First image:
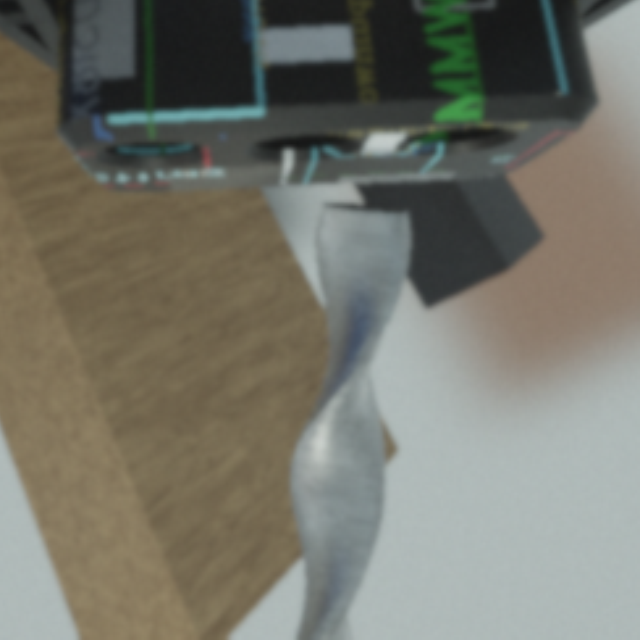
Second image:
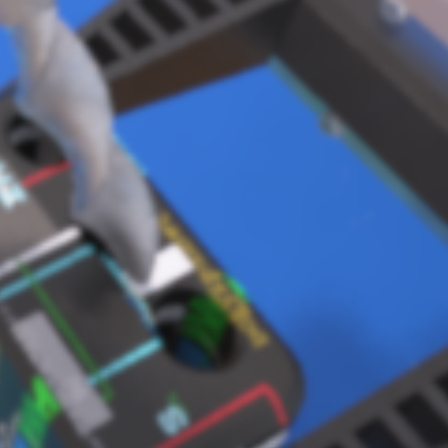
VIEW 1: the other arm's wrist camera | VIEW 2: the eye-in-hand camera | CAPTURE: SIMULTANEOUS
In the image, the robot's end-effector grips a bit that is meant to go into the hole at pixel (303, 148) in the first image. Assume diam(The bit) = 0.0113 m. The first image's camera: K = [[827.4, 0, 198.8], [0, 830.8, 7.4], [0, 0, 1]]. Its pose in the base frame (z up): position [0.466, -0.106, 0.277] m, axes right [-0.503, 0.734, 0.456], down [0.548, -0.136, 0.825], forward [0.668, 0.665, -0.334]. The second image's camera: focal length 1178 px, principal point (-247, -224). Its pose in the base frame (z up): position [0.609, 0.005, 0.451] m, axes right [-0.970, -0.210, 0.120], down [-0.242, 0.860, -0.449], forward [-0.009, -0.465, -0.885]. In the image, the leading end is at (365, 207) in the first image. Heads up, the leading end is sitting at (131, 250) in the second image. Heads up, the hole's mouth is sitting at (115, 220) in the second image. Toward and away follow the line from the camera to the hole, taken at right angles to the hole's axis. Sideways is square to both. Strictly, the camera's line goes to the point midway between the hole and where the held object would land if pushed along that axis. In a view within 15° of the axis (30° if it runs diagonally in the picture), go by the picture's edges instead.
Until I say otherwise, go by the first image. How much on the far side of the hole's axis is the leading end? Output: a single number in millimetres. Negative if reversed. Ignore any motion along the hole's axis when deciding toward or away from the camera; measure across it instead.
5

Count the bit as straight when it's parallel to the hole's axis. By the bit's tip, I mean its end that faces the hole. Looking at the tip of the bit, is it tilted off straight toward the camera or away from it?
Toward

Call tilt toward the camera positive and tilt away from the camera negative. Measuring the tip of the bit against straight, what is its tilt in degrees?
+18°

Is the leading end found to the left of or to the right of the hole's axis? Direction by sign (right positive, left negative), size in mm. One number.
7
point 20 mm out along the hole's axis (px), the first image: (318, 328)
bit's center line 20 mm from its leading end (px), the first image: (348, 376)
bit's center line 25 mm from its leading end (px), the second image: (91, 163)
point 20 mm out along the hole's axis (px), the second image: (136, 148)
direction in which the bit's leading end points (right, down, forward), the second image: [0.40, 0.71, 0.58]
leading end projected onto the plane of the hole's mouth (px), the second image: (124, 272)
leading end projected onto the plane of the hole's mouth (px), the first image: (359, 153)
